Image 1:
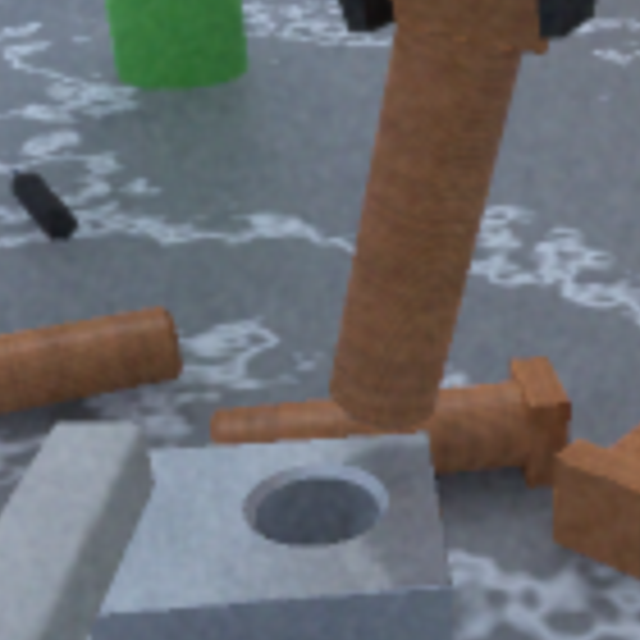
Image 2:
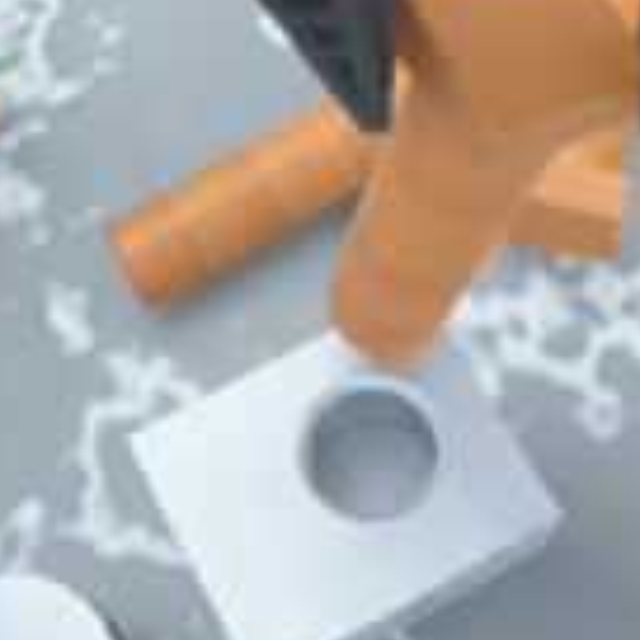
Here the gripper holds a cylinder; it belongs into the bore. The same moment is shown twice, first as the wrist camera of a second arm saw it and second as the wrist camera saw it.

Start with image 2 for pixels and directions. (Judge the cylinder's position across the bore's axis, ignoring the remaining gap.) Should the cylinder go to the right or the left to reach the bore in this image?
The left
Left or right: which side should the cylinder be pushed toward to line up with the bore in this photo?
left
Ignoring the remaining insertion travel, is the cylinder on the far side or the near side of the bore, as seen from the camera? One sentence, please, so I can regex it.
It is on the far side.
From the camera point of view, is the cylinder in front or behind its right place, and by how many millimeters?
Behind, 20.6 mm
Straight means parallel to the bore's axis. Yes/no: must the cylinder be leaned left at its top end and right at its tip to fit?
yes
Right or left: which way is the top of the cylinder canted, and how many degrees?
Right, 13 degrees
